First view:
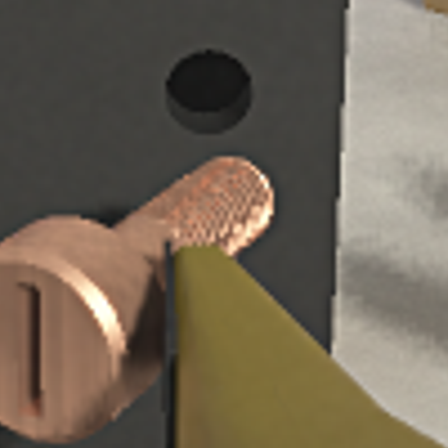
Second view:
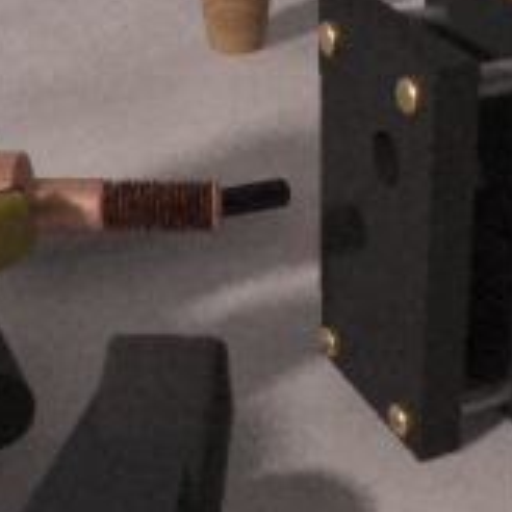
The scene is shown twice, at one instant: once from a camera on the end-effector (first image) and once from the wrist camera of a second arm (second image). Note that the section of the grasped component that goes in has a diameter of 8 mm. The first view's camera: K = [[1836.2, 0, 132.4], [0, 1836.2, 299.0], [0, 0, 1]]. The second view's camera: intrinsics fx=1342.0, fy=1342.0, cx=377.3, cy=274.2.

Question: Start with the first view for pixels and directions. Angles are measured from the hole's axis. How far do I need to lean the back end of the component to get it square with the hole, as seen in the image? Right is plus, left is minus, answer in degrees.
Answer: 27°
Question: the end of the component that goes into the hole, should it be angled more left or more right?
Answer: left
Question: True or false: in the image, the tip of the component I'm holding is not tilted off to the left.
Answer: True
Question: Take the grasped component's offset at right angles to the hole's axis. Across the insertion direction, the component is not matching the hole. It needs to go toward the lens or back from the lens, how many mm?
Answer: Toward the lens, 1.3 mm.
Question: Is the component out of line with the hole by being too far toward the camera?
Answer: No
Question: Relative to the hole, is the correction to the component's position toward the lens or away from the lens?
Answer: Toward the lens
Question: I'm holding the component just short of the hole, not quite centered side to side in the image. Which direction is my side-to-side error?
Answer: Rightward.
